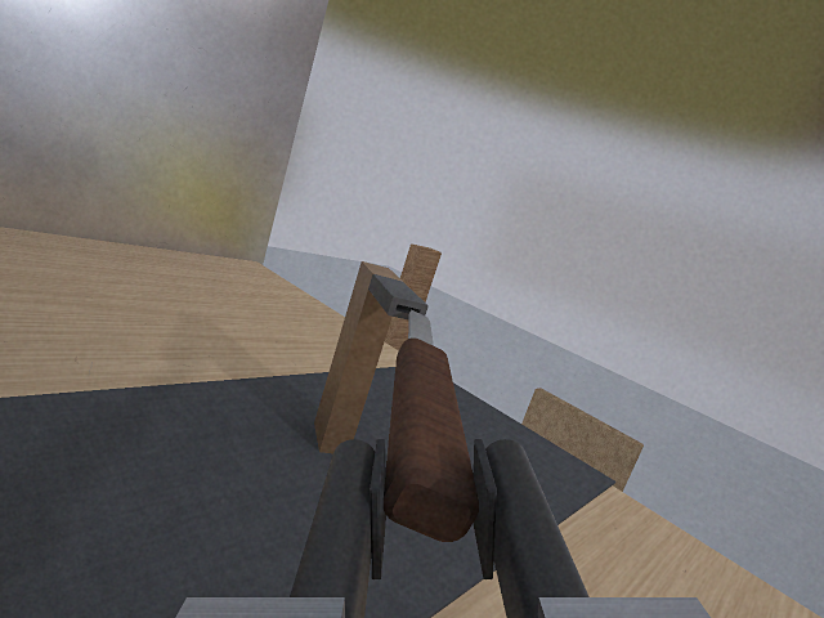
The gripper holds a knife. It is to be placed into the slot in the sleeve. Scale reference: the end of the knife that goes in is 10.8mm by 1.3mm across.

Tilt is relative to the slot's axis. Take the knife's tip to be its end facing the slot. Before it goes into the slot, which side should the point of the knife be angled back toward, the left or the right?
It should be angled back toward the left.

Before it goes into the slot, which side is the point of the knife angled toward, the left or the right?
It's angled toward the right.

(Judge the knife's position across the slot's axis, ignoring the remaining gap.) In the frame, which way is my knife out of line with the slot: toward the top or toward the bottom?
bottom

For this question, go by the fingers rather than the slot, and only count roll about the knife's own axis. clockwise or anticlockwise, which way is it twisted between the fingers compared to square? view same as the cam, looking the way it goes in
clockwise

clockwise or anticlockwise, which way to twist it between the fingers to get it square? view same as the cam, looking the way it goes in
anticlockwise

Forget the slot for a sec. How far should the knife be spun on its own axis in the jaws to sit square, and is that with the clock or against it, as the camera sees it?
26 degrees against the clock

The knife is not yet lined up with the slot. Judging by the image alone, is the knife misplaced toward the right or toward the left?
Toward the right

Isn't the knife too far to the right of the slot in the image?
Yes

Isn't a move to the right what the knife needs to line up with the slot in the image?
No

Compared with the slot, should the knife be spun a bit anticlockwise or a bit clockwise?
anticlockwise

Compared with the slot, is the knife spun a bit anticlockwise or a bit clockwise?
clockwise

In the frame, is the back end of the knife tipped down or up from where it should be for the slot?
up
